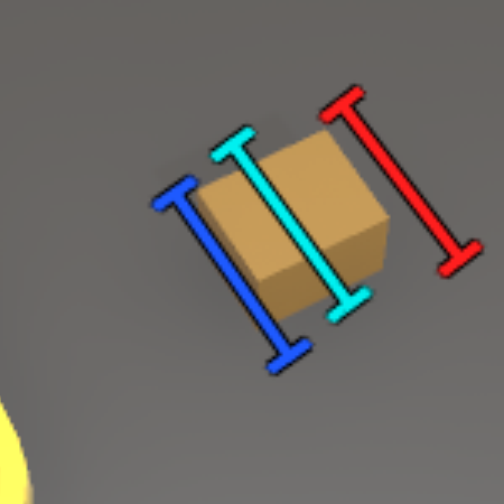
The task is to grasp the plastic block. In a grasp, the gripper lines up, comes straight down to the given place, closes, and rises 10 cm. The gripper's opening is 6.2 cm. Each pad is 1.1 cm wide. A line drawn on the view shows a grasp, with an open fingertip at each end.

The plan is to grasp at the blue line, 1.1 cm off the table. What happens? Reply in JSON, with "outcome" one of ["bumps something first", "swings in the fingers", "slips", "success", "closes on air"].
{"outcome": "success"}
